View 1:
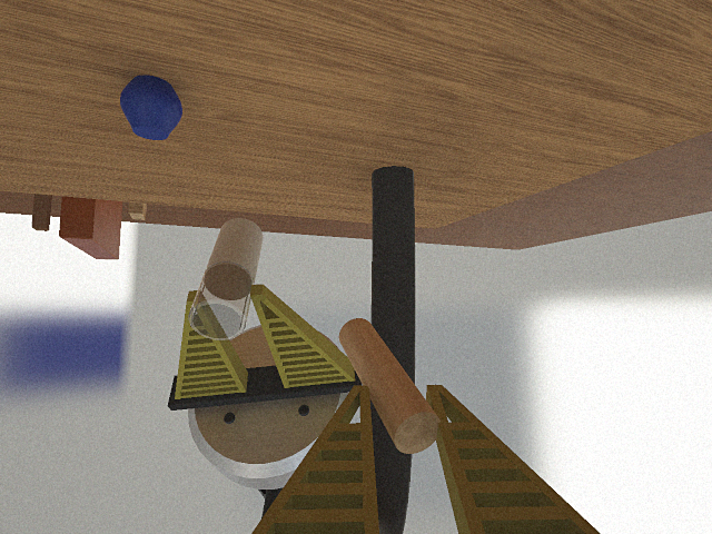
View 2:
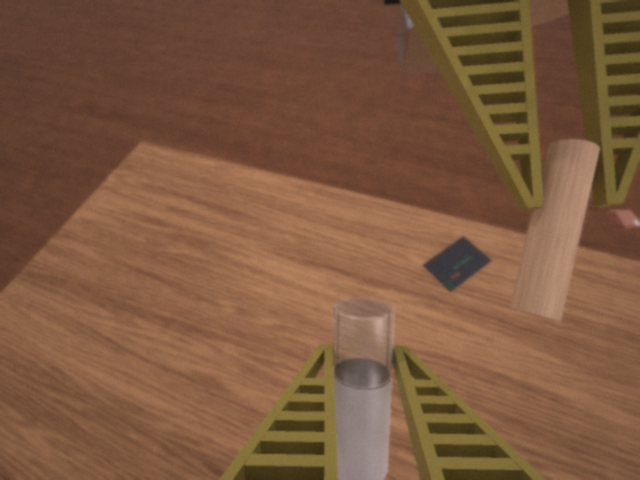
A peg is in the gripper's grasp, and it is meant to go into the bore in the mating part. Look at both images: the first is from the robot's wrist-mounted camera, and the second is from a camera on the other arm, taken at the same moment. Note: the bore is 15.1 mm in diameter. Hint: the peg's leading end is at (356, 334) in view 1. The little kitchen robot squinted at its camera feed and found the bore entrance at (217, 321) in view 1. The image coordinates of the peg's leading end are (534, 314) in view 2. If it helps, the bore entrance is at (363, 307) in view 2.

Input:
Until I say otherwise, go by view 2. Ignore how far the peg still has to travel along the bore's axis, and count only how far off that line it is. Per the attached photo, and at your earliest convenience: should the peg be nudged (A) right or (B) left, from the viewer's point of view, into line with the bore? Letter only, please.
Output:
B
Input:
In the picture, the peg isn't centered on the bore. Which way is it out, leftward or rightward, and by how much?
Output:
Rightward, 44 mm
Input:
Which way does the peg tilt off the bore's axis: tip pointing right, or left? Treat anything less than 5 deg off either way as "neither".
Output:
Left
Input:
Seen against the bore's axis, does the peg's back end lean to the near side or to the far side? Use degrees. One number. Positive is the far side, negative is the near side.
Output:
17.3
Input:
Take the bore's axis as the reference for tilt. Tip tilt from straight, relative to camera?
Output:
17.3° toward the camera.
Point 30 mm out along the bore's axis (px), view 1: (194, 402)
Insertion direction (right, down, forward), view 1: [-0.08, -0.59, 0.81]
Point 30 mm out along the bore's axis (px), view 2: (367, 204)
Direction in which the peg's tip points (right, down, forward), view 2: [-0.26, 0.96, -0.07]
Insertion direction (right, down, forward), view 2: [-0.01, 0.99, 0.16]
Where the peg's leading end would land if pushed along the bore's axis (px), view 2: (533, 322)
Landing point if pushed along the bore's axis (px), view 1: (355, 329)
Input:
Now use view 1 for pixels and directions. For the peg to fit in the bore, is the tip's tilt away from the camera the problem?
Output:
Yes
